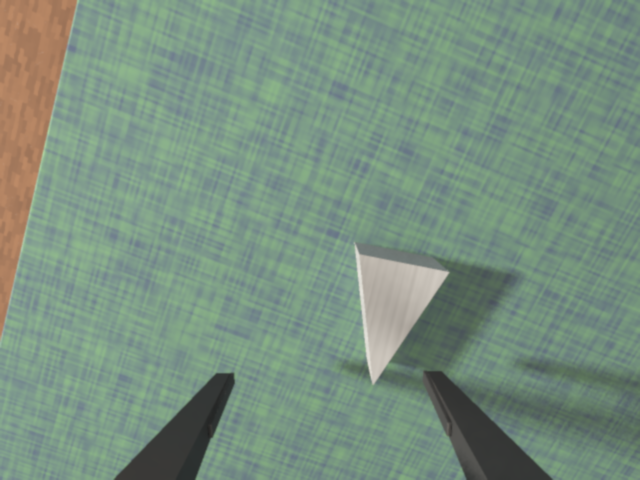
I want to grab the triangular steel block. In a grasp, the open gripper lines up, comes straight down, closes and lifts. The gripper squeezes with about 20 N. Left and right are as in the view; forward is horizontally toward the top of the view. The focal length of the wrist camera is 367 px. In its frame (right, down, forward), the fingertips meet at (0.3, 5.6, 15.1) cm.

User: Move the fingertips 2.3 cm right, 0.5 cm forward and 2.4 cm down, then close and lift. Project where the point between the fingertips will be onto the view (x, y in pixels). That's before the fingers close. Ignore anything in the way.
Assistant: (377, 338)

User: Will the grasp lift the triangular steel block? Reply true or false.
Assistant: true
